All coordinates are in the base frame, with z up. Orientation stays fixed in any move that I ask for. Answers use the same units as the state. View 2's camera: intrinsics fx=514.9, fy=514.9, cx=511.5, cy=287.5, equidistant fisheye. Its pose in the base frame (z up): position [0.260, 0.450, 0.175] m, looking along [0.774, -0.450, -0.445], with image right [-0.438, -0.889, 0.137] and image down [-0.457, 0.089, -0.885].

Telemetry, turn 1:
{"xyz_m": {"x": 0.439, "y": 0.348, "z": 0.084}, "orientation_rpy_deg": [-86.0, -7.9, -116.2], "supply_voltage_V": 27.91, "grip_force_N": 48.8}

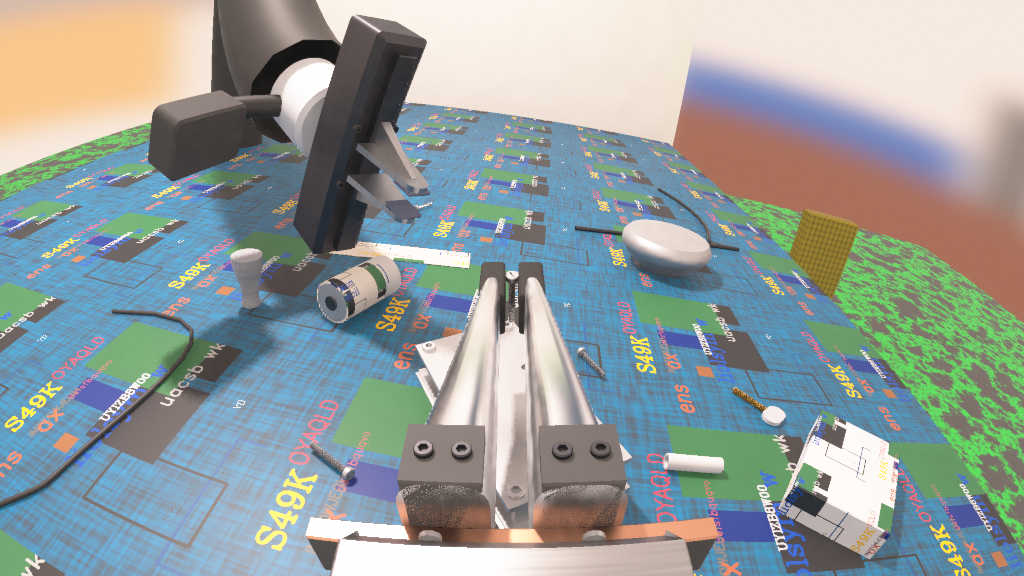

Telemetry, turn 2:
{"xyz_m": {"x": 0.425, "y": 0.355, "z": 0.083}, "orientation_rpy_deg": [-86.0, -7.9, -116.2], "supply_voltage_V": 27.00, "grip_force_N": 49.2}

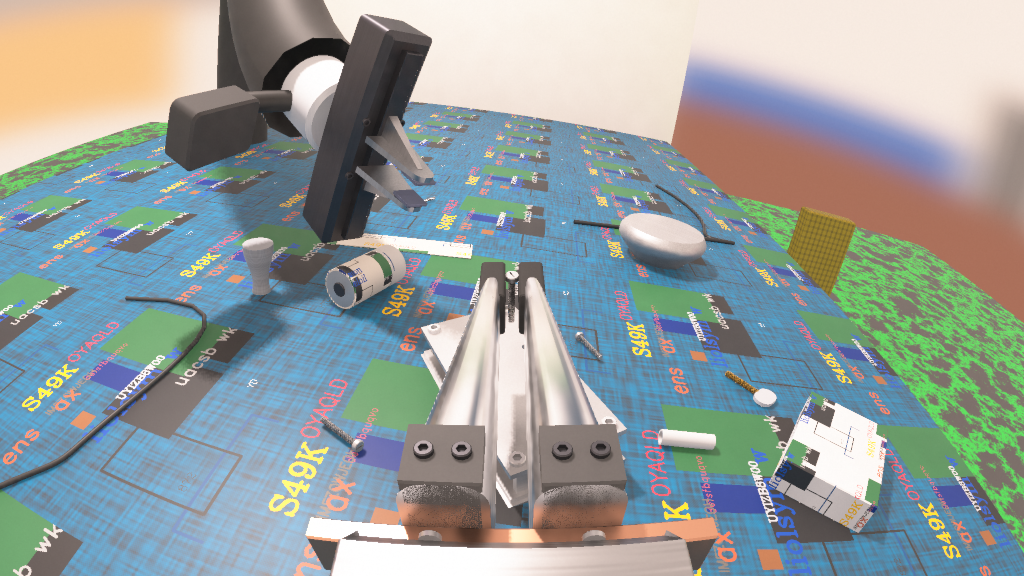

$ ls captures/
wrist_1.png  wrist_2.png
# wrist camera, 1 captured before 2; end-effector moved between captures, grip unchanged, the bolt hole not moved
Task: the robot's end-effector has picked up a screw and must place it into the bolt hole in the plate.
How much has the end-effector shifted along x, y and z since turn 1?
{"x": -0.014, "y": 0.007, "z": -0.001}
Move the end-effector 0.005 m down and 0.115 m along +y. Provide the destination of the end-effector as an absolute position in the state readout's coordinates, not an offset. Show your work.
Now at {"x": 0.425, "y": 0.355, "z": 0.083}
Move by {"x": 0.000, "y": 0.115, "z": -0.005}
x: 0.425 + 0.000 = 0.425
y: 0.355 + 0.115 = 0.470
z: 0.083 - 0.005 = 0.078
Final answer: {"x": 0.425, "y": 0.470, "z": 0.078}
